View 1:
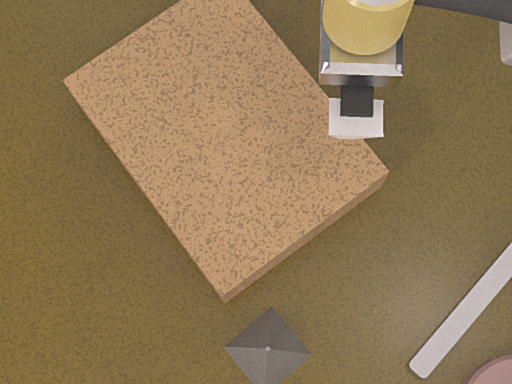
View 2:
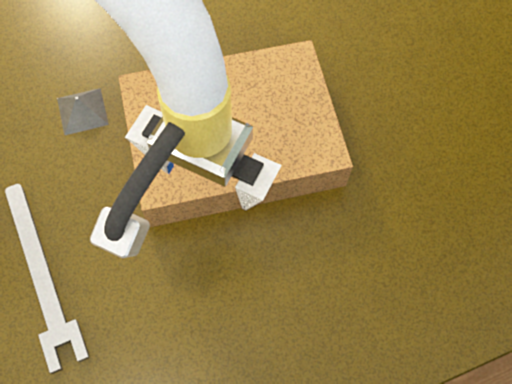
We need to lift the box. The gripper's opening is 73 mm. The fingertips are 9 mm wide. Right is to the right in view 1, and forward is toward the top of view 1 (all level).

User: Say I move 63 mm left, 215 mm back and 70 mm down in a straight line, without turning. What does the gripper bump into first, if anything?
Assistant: The box
